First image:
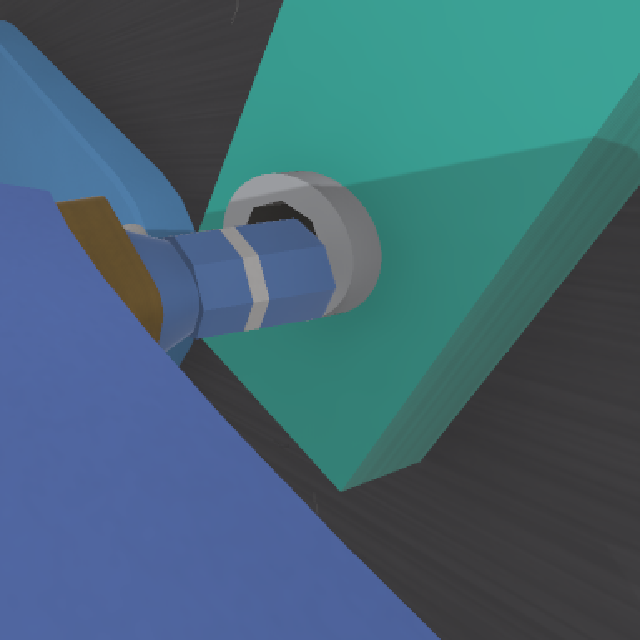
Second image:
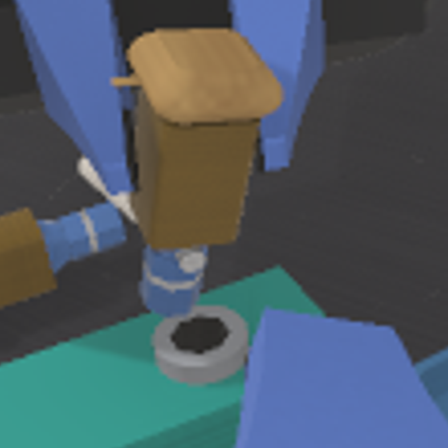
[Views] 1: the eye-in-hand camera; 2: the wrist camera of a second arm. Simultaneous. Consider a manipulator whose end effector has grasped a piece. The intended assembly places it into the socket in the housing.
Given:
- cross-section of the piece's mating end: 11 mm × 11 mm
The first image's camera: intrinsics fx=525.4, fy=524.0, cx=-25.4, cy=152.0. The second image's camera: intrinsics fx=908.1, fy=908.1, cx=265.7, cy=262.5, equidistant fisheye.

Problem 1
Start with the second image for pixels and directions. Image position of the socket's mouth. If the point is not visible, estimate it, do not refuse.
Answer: (199, 334)
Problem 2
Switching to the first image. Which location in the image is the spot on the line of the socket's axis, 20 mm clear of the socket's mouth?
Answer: (156, 265)
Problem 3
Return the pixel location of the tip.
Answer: (298, 266)
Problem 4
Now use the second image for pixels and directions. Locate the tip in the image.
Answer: (169, 298)
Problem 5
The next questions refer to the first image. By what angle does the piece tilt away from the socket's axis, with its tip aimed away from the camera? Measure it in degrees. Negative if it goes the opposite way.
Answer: -16
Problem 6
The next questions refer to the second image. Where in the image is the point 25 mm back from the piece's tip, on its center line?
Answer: (183, 201)
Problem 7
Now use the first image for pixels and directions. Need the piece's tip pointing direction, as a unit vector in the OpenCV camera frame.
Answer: [0.99, -0.13, 0.08]
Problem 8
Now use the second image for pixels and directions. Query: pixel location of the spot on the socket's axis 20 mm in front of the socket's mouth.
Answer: (187, 253)
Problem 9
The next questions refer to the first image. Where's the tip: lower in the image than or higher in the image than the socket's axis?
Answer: Lower
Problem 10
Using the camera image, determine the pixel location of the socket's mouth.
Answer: (279, 245)
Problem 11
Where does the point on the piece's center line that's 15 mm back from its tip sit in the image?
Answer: (174, 286)
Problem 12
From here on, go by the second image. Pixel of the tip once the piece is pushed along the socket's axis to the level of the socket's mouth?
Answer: (173, 321)
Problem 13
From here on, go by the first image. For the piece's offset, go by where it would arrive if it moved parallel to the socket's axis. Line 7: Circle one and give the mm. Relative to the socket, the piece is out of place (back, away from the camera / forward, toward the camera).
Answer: Forward, toward the camera, 7.0 mm
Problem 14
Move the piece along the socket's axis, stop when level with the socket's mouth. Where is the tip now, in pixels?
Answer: (335, 259)
